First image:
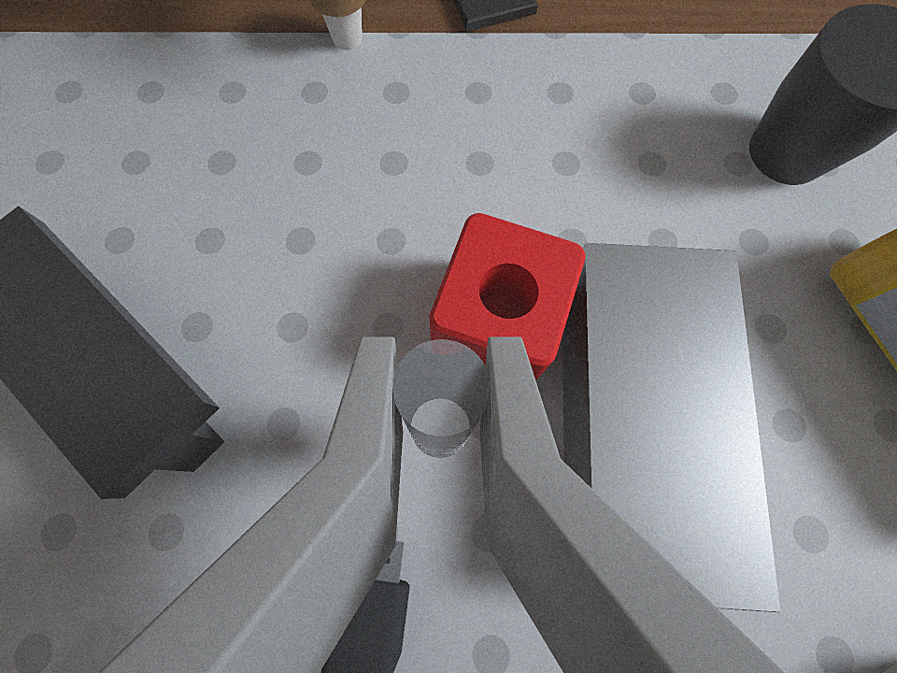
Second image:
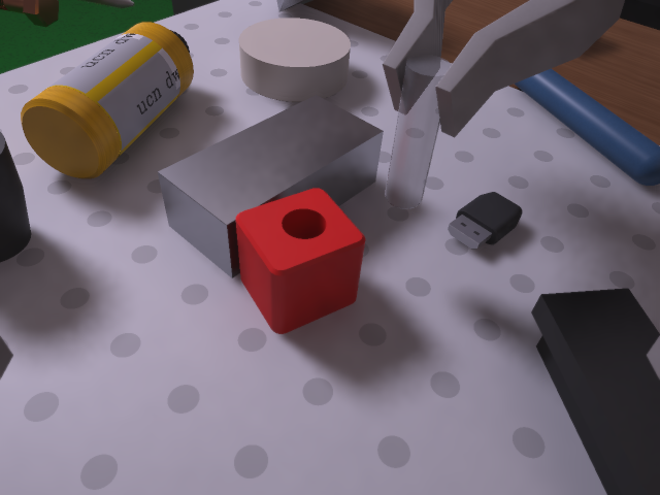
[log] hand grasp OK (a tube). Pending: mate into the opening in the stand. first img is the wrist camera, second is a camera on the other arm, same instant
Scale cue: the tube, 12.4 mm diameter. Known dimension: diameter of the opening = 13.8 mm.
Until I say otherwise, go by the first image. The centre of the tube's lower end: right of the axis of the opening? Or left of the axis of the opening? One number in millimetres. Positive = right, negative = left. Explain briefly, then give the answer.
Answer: Tip at (440, 428), opening at (508, 290)
Gap along the axis ≈ 0.2 mm
Pushed straight in, it lands at (440, 428)
Its miss has a component of 71.2 px left
Scale that way ≈ 4.49 px/mm
Offset = 71.2 / 4.49 = 15.9 mm
Answer: -15.9
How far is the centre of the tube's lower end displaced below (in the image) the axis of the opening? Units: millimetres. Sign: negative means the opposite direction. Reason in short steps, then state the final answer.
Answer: Tip at (440, 428), opening at (508, 290)
Gap along the axis ≈ 0.2 mm
Pushed straight in, it lands at (440, 428)
Its miss has a component of 137.7 px down in the image
Scale that way ≈ 4.36 px/mm
Offset = 137.7 / 4.36 = 31.6 mm
Answer: 31.6
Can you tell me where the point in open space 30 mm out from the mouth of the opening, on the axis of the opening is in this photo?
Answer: (530, 228)
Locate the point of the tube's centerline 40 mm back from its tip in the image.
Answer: (441, 395)
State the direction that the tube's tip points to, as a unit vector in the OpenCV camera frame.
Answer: [-0.01, 0.30, 0.95]
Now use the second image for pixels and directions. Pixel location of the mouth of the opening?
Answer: (304, 223)
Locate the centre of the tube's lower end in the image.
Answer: (403, 198)
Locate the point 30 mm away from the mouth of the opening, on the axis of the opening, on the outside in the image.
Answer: (307, 141)
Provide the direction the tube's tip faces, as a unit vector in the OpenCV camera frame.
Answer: [-0.05, 0.70, 0.71]
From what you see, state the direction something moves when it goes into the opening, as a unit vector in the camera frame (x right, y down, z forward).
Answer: [-0.06, 0.70, 0.71]
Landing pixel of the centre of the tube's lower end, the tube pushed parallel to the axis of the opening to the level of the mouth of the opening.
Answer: (403, 198)
